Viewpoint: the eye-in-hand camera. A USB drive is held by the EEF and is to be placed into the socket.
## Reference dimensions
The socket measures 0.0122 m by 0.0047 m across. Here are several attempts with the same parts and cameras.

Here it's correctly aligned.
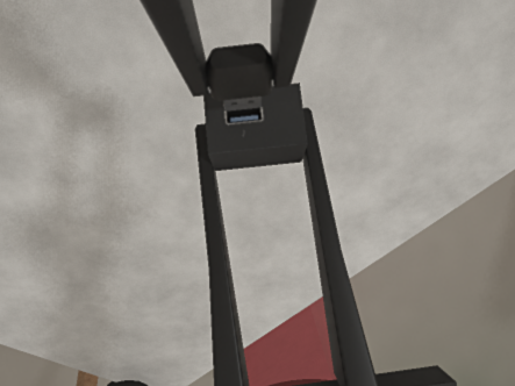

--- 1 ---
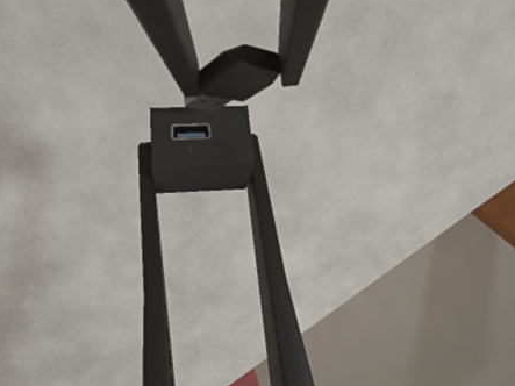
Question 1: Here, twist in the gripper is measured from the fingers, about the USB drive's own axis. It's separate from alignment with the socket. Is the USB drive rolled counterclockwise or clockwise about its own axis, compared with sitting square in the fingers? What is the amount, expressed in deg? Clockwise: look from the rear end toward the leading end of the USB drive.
counterclockwise, 3°
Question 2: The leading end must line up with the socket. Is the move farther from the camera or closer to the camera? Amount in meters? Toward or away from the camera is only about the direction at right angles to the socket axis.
closer, 0.0032 m
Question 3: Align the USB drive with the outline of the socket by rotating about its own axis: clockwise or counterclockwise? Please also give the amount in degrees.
clockwise, 6°
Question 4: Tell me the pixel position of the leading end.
(199, 102)
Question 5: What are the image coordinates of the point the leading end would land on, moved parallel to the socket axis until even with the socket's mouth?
(198, 123)

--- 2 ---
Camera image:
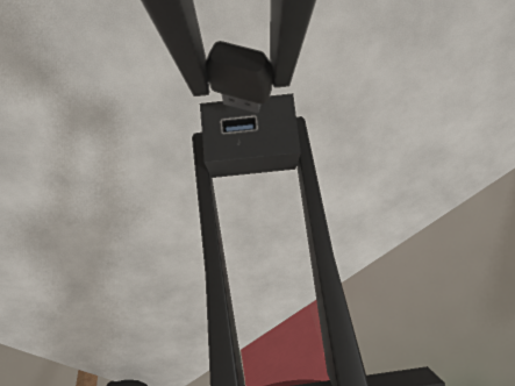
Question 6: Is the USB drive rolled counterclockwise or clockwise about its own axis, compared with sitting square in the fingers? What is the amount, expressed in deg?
clockwise, 22°
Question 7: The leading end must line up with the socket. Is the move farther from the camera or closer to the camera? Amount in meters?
closer, 0.0015 m
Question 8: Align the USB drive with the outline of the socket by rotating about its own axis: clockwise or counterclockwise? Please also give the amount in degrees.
counterclockwise, 22°
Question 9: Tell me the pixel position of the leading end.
(242, 102)
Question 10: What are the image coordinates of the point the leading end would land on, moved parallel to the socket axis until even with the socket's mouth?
(244, 120)

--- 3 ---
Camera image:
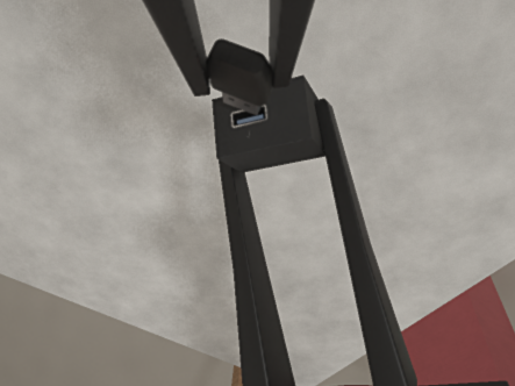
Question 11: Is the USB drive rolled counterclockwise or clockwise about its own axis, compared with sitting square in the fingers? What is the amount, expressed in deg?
clockwise, 29°
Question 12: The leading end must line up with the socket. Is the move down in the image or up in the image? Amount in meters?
down, 0.0008 m
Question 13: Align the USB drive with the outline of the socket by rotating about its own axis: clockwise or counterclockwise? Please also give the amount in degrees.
counterclockwise, 29°
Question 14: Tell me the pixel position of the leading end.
(242, 103)
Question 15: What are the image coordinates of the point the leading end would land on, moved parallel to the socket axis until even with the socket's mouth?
(253, 113)

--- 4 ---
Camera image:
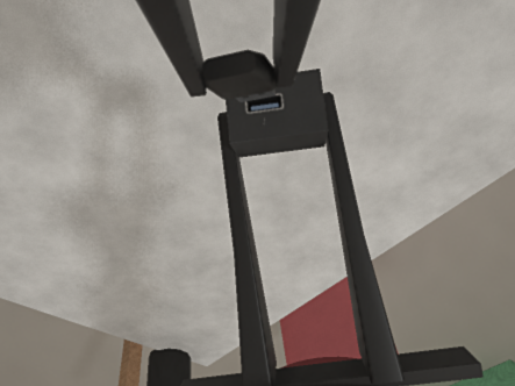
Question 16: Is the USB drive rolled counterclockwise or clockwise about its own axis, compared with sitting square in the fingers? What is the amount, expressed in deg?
counterclockwise, 1°
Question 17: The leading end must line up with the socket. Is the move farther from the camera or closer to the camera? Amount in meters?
farther, 0.0001 m
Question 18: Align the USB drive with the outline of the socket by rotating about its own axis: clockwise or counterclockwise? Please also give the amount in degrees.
0°
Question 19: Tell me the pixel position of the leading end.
(257, 92)
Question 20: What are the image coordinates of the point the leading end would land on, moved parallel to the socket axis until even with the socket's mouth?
(260, 105)

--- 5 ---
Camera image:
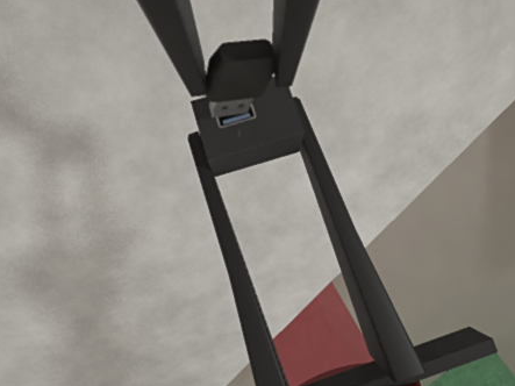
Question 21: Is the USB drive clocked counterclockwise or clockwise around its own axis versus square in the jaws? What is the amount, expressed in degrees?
counterclockwise, 9°
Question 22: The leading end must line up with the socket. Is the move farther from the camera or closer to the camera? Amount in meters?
farther, 0.0013 m
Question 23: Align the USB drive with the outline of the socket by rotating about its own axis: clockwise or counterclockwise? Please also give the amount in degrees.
counterclockwise, 3°
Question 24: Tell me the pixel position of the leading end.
(228, 109)
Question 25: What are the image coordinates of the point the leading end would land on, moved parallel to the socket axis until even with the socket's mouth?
(230, 119)

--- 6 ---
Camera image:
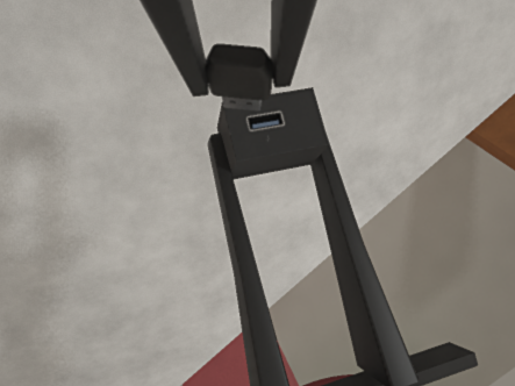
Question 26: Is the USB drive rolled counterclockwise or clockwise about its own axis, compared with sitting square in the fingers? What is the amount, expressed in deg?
clockwise, 13°
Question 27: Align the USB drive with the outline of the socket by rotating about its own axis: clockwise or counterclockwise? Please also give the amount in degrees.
counterclockwise, 20°
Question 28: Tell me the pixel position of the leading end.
(242, 103)
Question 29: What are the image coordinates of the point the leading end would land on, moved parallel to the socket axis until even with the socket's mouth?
(238, 118)

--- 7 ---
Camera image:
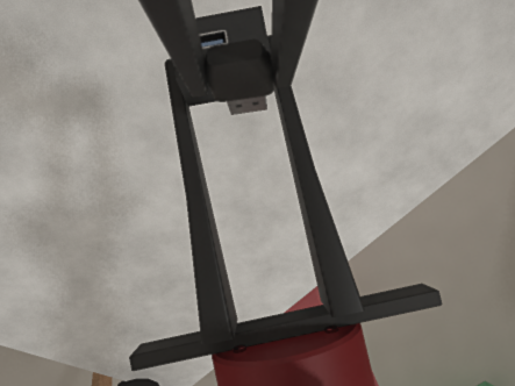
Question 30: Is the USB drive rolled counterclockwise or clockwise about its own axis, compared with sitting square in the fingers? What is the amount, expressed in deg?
0°
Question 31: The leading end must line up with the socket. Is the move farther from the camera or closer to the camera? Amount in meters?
farther, 0.0312 m
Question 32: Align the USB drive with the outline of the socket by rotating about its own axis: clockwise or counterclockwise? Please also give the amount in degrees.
counterclockwise, 4°
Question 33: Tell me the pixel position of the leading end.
(248, 106)
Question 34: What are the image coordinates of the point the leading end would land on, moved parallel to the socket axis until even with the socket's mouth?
(249, 115)
